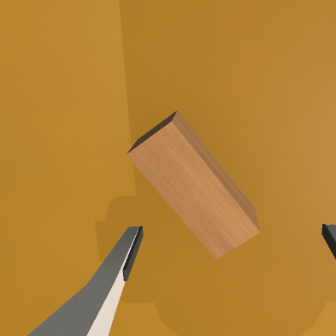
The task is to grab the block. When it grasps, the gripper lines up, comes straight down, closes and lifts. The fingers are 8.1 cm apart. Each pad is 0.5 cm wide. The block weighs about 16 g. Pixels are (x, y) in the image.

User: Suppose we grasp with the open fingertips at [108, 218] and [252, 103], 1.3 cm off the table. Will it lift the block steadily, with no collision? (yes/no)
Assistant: yes
